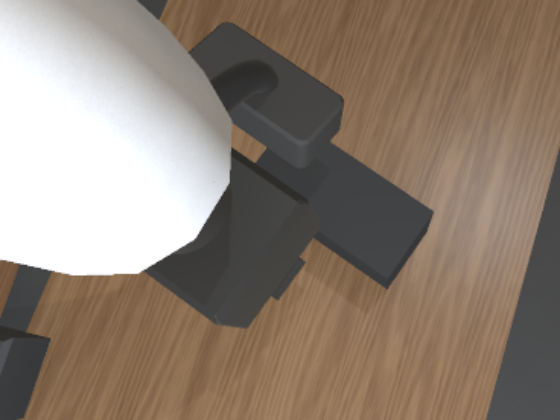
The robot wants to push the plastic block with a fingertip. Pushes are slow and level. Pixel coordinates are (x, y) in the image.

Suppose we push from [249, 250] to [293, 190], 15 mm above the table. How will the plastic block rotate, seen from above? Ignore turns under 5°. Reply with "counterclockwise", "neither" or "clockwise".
clockwise
